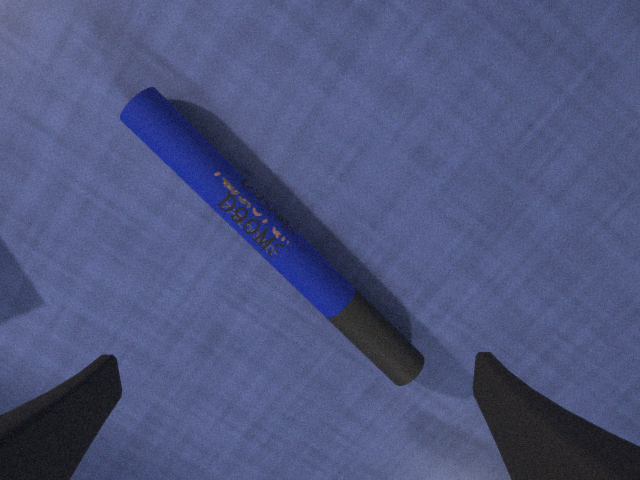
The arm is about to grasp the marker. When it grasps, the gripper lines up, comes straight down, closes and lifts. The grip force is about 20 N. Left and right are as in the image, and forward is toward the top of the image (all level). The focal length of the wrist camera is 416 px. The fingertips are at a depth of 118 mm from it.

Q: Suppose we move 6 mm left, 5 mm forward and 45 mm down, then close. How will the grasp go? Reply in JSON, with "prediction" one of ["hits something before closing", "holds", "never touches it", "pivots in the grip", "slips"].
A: {"prediction": "holds"}
